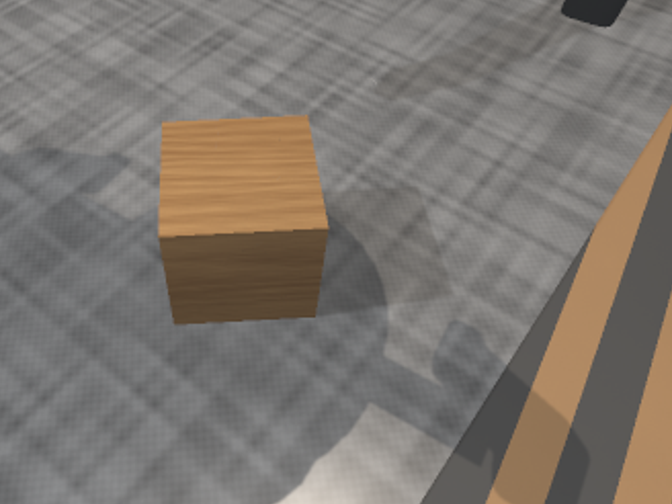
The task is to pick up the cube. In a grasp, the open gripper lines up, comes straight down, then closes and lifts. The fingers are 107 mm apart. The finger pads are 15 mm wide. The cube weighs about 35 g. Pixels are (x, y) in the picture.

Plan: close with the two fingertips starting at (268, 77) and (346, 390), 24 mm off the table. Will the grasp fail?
No.
